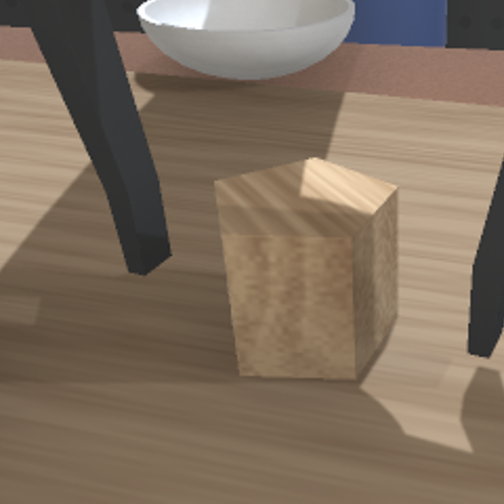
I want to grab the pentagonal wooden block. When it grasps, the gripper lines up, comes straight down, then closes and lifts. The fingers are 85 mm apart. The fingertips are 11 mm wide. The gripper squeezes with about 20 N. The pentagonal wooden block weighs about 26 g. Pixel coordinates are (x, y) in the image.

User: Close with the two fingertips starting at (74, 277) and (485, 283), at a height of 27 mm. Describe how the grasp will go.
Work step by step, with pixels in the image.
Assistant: Way in: clear.
The fingers overlap it by 9 mm from their tips.
Width at the pads: 27 mm
Once gripped, the pads press on it about 20° from head-on.
Weight: about 26 g
Center of mass: (305, 267), 18 mm horizontally from the middle of where it's gripped
The pads can hold that.
Answer: It's held firmly, and lifts cleanly.
